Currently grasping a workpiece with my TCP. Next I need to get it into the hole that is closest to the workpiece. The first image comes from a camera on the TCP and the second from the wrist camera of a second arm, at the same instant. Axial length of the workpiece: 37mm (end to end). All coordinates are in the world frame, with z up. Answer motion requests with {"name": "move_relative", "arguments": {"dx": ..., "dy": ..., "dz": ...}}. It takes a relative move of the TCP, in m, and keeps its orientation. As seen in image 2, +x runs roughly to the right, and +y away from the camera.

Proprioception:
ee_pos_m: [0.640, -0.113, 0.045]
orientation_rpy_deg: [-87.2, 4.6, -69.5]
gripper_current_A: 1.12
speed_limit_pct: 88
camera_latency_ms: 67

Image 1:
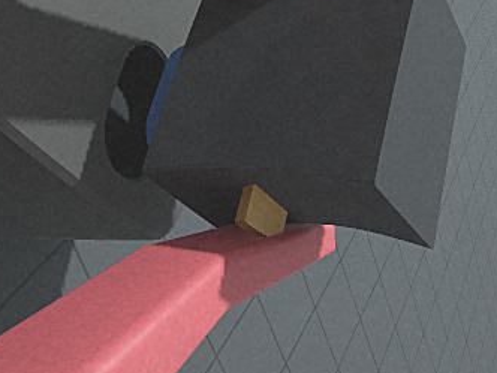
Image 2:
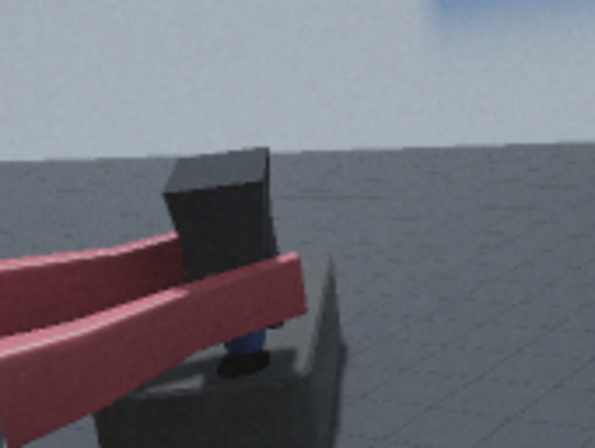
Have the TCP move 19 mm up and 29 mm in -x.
{"name": "move_relative", "arguments": {"dx": -0.029, "dy": 0.000, "dz": 0.019}}
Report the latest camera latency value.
67 ms
